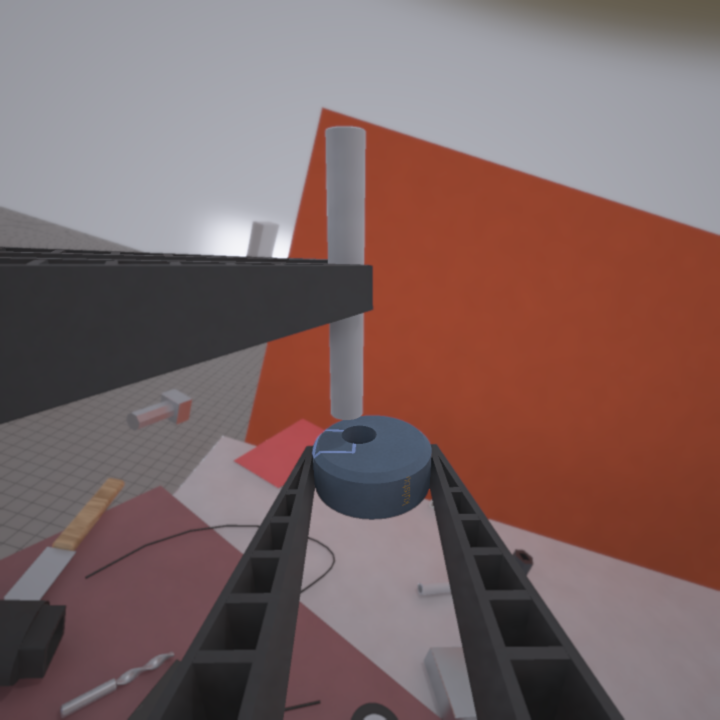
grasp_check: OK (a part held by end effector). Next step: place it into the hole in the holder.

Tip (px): [346, 412]
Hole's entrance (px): [359, 434]
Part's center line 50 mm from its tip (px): [346, 265]
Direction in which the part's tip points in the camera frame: [-0.01, 0.94, 0.34]
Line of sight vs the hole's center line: 59.2°
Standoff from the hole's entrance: 10 mm
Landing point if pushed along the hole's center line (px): [347, 436]
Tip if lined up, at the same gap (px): [358, 410]

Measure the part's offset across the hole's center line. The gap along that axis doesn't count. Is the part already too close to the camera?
Yes
